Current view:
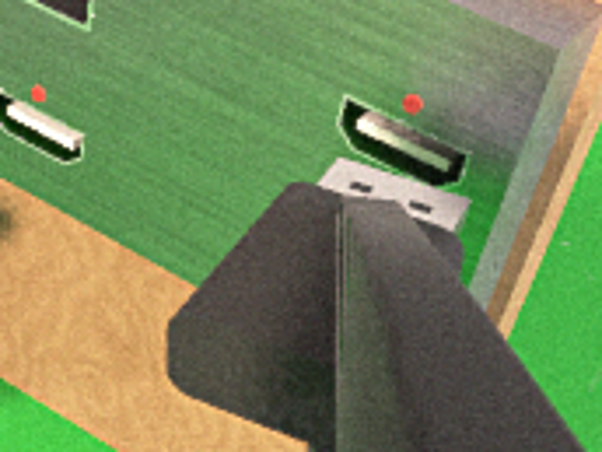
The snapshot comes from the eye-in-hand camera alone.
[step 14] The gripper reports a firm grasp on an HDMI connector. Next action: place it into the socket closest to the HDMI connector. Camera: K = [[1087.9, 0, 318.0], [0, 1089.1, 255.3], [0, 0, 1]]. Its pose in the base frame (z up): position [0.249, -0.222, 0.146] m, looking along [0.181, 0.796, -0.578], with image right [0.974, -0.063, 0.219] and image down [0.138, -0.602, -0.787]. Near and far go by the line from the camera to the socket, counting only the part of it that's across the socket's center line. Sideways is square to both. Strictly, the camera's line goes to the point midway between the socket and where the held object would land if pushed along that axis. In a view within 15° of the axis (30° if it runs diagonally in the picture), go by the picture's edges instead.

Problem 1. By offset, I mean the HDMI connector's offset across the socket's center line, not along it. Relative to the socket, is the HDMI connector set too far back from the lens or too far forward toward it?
Too far forward toward the lens, 1.8 mm.
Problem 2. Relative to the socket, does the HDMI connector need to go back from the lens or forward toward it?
Back from the lens, 1.8 mm.
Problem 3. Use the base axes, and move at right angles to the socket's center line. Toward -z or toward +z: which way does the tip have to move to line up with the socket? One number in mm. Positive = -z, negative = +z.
-0.2
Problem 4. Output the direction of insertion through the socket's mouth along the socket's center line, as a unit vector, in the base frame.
[0.55, 0.83, 0.00]
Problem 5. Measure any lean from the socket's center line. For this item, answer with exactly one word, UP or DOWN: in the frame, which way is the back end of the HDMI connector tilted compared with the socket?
DOWN
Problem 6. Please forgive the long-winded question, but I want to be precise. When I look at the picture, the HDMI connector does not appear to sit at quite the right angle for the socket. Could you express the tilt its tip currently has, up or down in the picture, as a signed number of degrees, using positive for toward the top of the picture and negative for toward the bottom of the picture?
+8°
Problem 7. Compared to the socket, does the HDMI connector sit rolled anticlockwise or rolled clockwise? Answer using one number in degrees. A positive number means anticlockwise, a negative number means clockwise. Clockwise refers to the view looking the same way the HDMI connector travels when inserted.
5
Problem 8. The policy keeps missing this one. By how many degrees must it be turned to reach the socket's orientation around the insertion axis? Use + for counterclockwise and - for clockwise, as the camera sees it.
-5°
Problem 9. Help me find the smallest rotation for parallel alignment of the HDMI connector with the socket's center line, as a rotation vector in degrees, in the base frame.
[-3, 2, -7]
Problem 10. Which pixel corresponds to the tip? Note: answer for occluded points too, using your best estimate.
(401, 195)
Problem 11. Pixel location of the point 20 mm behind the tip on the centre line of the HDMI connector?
(325, 305)
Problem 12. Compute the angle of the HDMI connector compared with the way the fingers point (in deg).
23
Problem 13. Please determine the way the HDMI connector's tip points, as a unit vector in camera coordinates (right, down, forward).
[0.39, -0.52, 0.76]
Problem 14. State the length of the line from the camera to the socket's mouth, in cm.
11.8 cm
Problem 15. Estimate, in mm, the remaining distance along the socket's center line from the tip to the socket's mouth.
8.2 mm
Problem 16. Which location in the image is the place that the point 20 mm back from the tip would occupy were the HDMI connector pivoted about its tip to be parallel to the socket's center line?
(303, 283)
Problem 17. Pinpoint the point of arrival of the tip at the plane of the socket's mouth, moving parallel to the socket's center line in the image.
(433, 166)
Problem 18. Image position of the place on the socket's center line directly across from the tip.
(365, 175)
